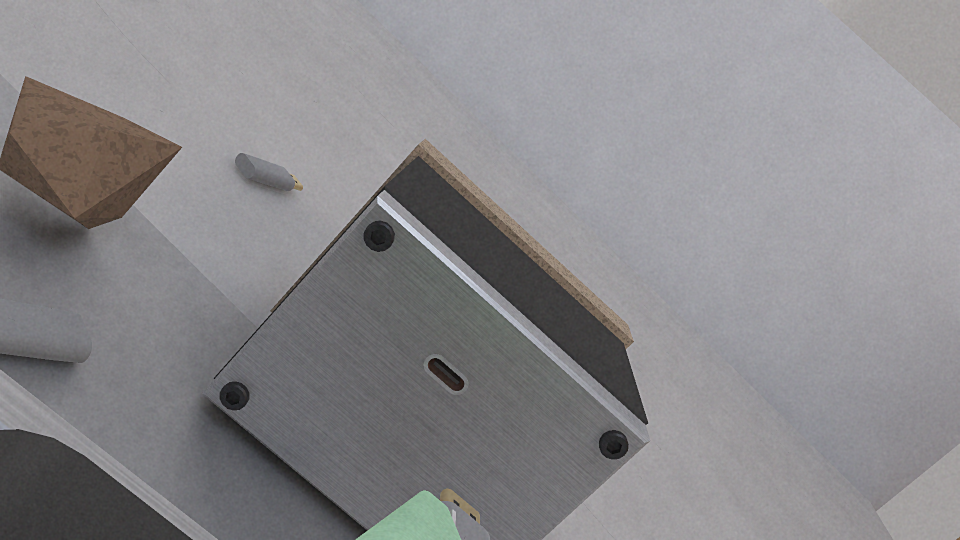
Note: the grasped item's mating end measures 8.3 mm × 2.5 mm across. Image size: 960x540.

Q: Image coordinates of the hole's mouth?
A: [446, 374]
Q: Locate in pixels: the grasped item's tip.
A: [460, 505]
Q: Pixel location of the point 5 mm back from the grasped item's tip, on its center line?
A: [459, 520]
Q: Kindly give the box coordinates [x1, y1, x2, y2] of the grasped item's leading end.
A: [440, 487, 479, 522]
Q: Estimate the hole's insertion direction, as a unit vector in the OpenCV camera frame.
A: [0.06, -0.25, 0.97]
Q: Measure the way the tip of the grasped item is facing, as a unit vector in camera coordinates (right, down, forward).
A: [0.00, -0.22, 0.98]
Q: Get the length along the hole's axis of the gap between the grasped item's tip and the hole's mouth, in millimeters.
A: 32.9
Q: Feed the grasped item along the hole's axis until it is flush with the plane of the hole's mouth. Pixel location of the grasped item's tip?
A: [473, 422]
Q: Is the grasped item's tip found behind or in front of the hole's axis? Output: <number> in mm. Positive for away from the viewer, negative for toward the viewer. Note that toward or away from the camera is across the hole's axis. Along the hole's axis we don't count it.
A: 9.1
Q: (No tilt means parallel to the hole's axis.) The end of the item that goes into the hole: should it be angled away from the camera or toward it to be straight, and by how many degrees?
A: Toward the camera, 3°
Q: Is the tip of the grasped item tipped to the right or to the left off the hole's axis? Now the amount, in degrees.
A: 3° left
